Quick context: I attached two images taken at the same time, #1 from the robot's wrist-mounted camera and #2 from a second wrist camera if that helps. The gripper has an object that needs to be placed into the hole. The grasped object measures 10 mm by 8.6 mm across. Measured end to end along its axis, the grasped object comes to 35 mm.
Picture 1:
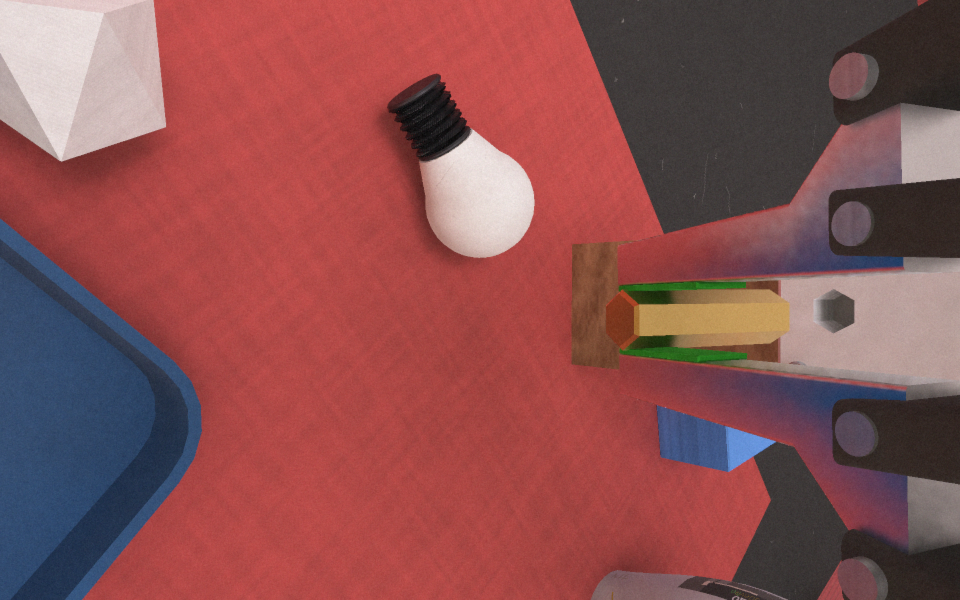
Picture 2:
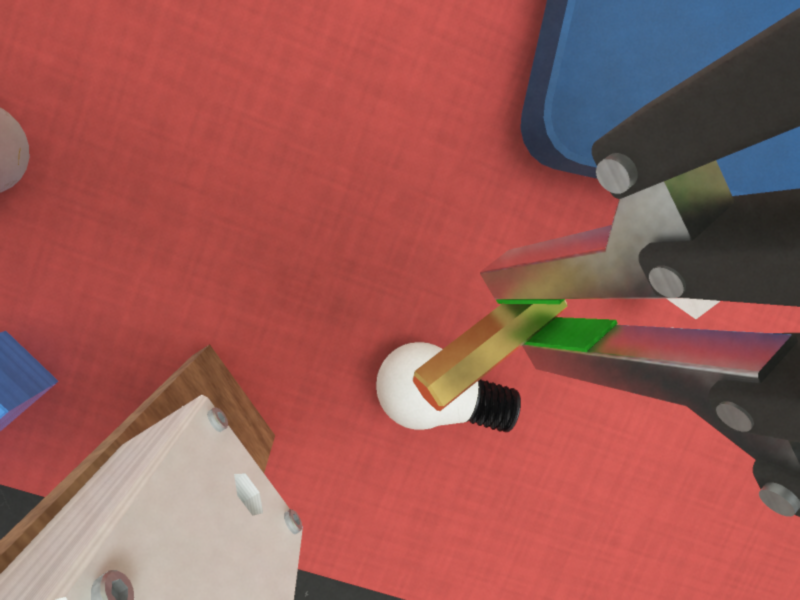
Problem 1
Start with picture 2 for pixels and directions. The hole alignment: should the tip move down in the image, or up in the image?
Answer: up
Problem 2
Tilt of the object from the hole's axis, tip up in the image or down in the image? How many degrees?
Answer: down, 6°
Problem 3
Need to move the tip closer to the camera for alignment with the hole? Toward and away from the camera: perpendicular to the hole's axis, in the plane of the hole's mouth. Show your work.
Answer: Picture 2: tip at (425, 393), hole at (248, 493)
Picture 1: tip at (772, 316), hole at (833, 311)
Let g be the gap along the axis, d the offset away from picture 2's camera, and s the offset downward in picture 2
s ≈ 1.7 mm
In picture 2 it looks 36.3 mm out along the axis: 0.92 g + 0.39 d = 36.3
In picture 1 it looks 10.1 mm out along the axis: 0.35 g + 0.85 d - 0.4 s = 10.1
Solving: g = 41.3 mm, d = -4.3 mm
=> no
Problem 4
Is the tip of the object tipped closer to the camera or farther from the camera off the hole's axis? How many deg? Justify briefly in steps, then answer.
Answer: If it were straight, the object would be seen about 87° from end-on
It's seen about 102° from end-on
Its rear end leans 102 - 87 = 15° farther from the camera, so its tip points closer to the camera
=> closer, 15°
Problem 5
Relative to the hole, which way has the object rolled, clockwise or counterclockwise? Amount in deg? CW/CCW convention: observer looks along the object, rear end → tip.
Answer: counterclockwise, 2°
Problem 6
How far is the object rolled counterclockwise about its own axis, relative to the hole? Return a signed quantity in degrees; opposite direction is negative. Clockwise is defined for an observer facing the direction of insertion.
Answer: 2
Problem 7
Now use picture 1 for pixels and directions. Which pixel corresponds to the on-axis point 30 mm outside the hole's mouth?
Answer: (774, 314)
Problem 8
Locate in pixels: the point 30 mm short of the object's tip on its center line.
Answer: (641, 319)
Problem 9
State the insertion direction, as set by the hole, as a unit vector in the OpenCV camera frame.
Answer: [0.75, -0.01, 0.66]
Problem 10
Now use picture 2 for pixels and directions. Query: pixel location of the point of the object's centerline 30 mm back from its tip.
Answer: (535, 306)
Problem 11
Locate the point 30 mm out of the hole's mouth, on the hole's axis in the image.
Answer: (374, 415)
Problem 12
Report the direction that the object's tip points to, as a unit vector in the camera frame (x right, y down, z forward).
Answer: [-0.78, 0.56, -0.28]
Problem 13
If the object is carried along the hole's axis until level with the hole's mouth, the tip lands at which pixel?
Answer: (244, 506)
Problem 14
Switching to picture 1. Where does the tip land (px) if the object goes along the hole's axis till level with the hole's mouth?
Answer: (856, 311)
